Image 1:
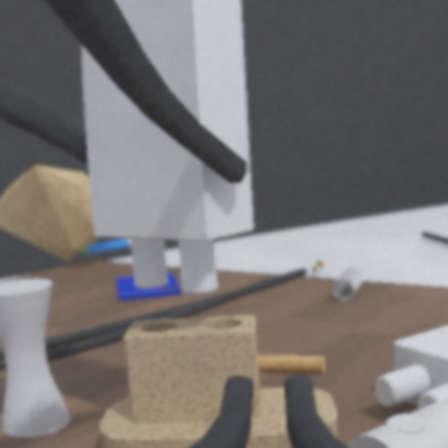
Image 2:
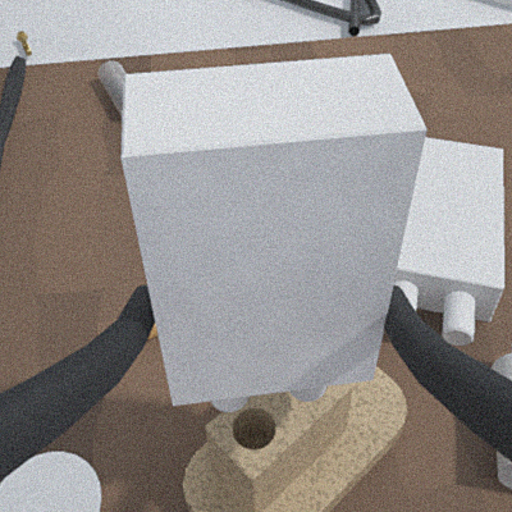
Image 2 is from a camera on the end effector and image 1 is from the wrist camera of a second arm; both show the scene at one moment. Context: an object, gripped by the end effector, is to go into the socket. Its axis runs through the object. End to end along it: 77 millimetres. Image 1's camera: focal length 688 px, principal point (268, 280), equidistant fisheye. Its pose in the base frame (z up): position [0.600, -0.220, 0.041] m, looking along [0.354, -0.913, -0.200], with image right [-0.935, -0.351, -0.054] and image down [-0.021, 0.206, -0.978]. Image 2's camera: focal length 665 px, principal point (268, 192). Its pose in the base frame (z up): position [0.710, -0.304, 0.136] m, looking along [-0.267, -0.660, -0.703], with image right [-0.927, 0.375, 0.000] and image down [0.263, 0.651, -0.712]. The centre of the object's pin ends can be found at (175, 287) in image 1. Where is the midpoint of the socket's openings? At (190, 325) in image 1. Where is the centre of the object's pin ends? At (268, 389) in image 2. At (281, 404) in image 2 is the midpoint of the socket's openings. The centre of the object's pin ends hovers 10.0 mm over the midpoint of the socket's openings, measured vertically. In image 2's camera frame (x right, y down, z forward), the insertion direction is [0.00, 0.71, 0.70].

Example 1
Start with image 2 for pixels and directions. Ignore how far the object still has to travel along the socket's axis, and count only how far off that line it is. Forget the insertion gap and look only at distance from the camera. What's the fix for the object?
Move it away from the camera.
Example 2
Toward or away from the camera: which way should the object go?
Away from the camera
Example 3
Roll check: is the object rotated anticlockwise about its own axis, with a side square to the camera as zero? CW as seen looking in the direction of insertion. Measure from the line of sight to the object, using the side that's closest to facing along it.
Yes
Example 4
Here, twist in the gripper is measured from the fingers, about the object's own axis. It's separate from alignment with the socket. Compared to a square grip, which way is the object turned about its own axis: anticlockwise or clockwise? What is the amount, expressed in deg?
8° anticlockwise
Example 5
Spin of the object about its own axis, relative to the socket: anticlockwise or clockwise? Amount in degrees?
35° clockwise
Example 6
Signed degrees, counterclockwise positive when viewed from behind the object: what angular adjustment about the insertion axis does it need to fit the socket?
+35
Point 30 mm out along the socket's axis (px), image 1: (181, 209)
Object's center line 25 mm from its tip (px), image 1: (167, 189)
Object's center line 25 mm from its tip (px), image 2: (268, 322)
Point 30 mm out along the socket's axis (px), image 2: (283, 329)
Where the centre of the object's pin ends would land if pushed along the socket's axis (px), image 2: (268, 411)
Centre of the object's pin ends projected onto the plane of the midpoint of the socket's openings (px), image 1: (178, 325)
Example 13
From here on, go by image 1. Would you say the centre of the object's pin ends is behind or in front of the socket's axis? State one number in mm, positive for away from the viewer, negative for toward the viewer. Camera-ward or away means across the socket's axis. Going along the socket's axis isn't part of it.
1
